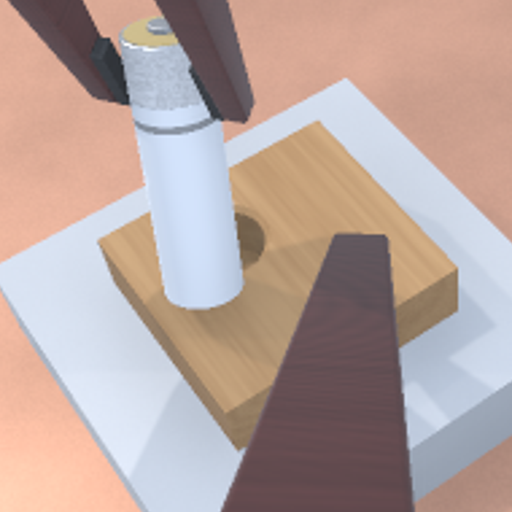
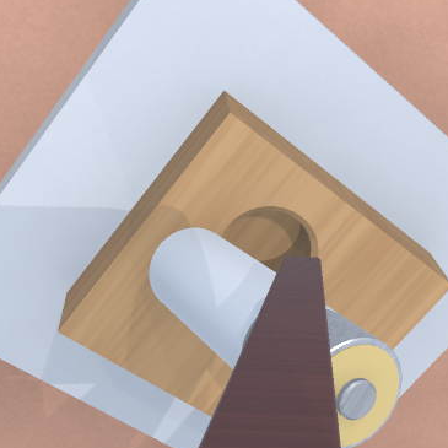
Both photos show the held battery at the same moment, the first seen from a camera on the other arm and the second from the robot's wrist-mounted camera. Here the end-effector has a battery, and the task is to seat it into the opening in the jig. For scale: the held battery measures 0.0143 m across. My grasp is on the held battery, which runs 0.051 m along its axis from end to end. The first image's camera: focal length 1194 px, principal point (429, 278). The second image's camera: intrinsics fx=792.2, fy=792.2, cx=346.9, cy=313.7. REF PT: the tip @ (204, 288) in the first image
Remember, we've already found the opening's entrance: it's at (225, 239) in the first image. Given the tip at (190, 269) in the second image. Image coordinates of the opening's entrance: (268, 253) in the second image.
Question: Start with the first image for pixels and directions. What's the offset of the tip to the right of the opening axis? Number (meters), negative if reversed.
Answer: -0.006
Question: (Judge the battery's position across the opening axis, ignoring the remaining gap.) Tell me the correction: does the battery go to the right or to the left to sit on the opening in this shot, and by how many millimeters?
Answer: To the right, 6 millimeters
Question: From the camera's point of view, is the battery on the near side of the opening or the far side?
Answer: The near side.
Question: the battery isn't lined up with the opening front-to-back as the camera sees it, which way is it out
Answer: forward, toward the camera
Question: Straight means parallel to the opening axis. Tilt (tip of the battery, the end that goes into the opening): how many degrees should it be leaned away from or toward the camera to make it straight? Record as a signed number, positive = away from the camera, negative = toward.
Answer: 20°
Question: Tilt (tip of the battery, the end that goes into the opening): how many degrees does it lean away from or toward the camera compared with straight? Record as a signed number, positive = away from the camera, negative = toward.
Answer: -20°
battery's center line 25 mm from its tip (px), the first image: (185, 167)
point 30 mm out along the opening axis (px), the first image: (198, 133)
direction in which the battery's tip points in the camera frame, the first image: [0.03, 0.83, 0.55]
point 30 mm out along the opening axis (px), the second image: (293, 344)
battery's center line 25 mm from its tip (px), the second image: (257, 321)
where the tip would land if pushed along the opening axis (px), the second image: (190, 262)
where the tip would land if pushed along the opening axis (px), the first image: (207, 295)
